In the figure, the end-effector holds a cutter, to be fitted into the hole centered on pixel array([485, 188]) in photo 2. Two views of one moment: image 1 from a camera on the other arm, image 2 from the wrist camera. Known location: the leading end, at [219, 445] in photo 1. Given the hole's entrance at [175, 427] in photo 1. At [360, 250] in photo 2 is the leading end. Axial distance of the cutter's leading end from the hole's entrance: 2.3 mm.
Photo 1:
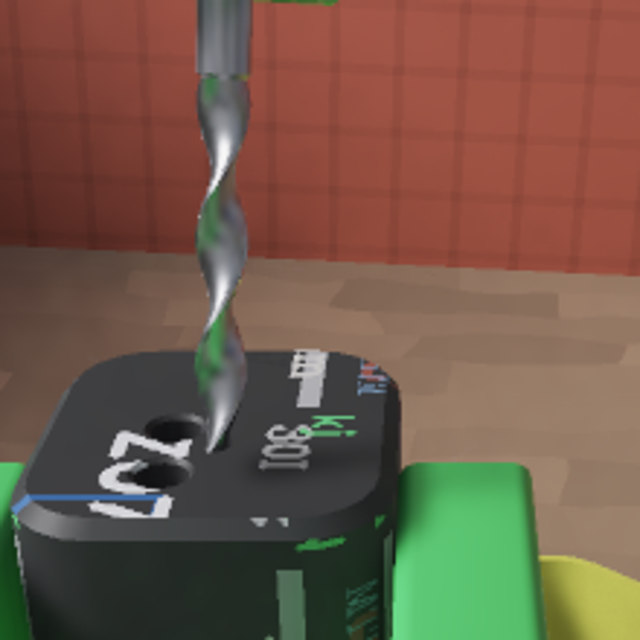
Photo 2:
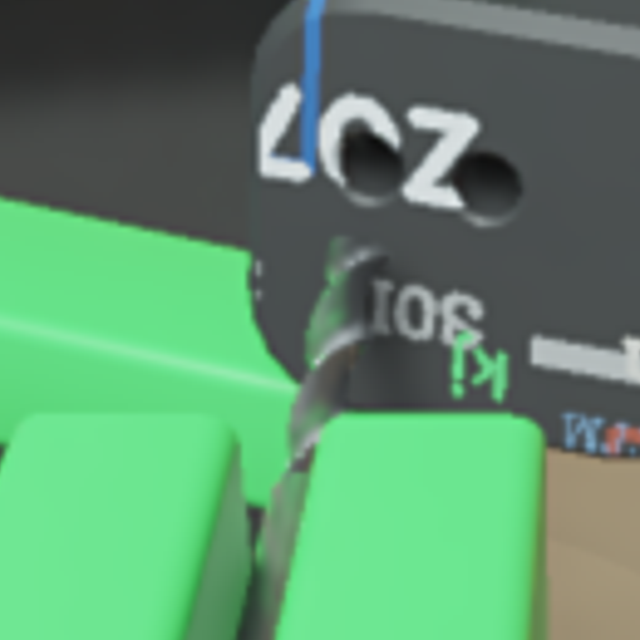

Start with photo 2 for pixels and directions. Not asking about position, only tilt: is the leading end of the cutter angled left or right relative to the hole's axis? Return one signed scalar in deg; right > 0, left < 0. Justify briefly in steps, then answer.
Leading end at [360, 250]
20 mm back along its center line: [325, 412]
If it were straight, that would be at [255, 387]
The difference has a component of 66.0 px right
At about 16.25 px/mm, that's 66.0 / 16.25 = 4.1 mm
Its tail end leans asin(4.1 / 20) = 12° that way, so its leading end points left
Answer: -12
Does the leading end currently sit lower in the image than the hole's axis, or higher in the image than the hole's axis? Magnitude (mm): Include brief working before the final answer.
Leading end at [360, 250], hole at [485, 188]
Gap along the axis ≈ 2.3 mm
Pushed straight in, it lands at [370, 236]
Its miss has a component of 58.3 px down in the image
Scale that way ≈ 13.97 px/mm
Offset = 58.3 / 13.97 = 4.2 mm
Answer: Lower, 4.2 mm
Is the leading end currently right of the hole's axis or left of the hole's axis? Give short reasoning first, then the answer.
Leading end at [360, 250], hole at [485, 188]
Gap along the axis ≈ 2.3 mm
Pushed straight in, it lands at [370, 236]
Its miss has a component of 117.6 px left
Scale that way ≈ 14.66 px/mm
Offset = 117.6 / 14.66 = 8.0 mm
Answer: Left
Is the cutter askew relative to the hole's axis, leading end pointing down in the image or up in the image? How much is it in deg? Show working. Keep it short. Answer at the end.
Leading end at [360, 250]
20 mm back along its center line: [325, 412]
If it were straight, that would be at [255, 387]
The difference has a component of 21.6 px down in the image
At about 15.07 px/mm, that's 21.6 / 15.07 = 1.4 mm
Its tail end leans asin(1.4 / 20) = 4° that way, so its leading end points up in the image
Answer: Up, 4 deg
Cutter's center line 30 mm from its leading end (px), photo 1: [224, 66]
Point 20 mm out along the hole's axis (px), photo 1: [155, 206]
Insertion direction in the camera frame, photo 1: [0.00, 0.89, 0.46]
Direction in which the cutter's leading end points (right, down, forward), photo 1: [-0.05, 0.96, 0.27]
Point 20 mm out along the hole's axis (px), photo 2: [394, 320]
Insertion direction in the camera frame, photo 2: [0.21, -0.45, 0.87]
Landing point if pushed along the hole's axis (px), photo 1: [221, 470]
